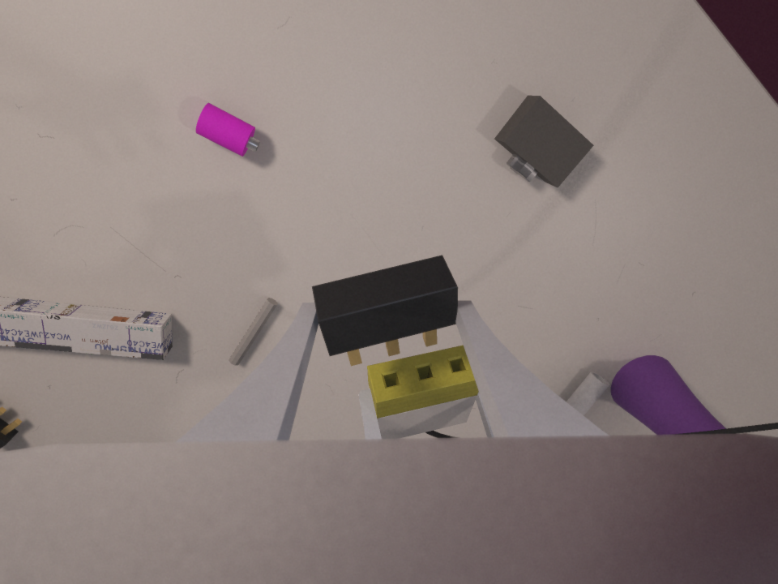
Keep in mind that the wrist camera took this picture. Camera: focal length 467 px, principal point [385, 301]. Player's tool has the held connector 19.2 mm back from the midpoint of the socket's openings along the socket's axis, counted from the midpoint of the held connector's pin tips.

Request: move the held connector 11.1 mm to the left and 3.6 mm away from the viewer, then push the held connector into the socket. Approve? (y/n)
No. That move goes the wrong way. Swing the held connector's tail end 7° to the right and 6° toward the viewer, pivoting on its leading end. Move the held connector 11.1 mm to the right and 3.6 mm away from the viewer. Then guide it straight in.
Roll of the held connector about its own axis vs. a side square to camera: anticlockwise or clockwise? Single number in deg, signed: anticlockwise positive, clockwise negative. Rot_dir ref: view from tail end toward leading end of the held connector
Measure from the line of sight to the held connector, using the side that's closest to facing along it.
7
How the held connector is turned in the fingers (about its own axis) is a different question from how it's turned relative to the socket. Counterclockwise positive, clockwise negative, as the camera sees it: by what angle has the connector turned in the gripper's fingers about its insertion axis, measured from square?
12°
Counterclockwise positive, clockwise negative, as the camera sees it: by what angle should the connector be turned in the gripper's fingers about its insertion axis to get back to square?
-12°
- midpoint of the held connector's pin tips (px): [393, 350]
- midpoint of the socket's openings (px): [425, 371]
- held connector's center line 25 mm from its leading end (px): [384, 297]
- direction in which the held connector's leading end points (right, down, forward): [0.10, 0.66, 0.75]
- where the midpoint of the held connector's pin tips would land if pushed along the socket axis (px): [392, 377]
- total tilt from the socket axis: 9°
